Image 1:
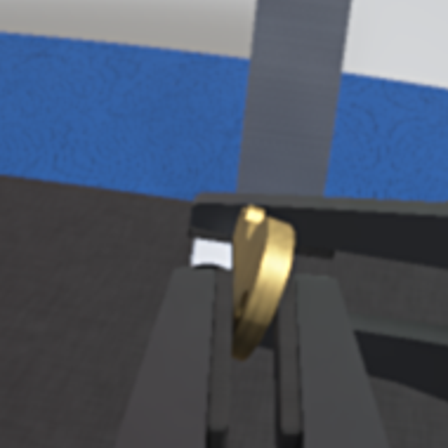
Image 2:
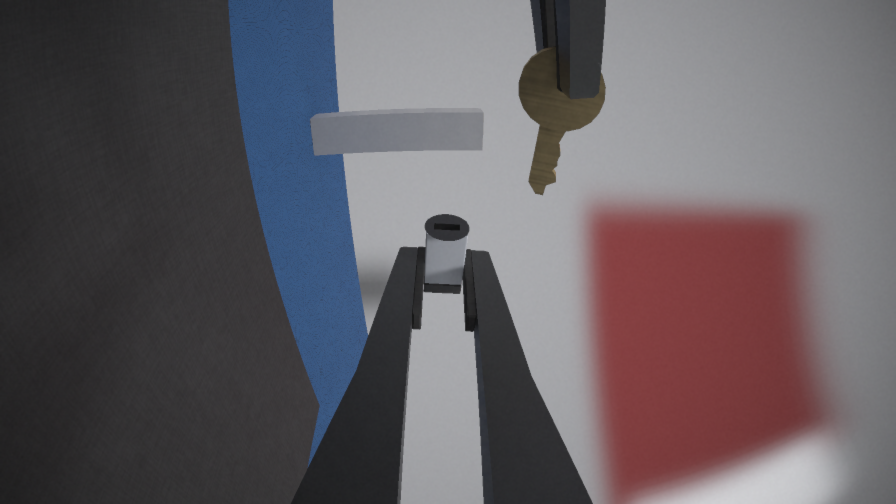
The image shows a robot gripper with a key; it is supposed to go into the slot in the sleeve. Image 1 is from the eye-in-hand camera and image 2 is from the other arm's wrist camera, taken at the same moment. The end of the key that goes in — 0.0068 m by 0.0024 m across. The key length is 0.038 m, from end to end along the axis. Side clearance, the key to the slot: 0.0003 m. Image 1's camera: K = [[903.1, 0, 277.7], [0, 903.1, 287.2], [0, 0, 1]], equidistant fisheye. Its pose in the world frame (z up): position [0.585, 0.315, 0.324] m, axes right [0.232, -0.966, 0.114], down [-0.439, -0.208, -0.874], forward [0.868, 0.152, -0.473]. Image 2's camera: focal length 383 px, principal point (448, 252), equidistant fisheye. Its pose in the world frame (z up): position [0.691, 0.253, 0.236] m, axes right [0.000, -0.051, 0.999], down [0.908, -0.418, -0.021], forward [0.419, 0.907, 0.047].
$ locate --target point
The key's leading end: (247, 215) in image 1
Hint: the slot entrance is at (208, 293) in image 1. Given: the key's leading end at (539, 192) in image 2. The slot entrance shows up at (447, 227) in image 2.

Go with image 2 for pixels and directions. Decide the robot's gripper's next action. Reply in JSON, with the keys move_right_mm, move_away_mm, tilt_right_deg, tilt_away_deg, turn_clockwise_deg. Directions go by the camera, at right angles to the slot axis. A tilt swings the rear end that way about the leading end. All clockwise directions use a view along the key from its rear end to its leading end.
{"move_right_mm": -23.0, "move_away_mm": -0.1, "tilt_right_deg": 0, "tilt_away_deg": 1, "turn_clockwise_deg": -14}
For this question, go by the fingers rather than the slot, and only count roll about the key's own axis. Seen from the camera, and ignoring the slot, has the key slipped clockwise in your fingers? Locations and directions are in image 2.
Yes
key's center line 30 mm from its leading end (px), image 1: (253, 296)
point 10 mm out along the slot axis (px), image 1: (206, 317)
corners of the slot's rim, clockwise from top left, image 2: (434, 223), (459, 224), (460, 230), (434, 229)
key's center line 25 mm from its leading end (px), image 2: (559, 100)
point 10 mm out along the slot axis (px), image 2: (449, 197)
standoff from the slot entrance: 16 mm
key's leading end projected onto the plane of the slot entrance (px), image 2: (527, 240)
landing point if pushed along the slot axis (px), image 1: (246, 184)
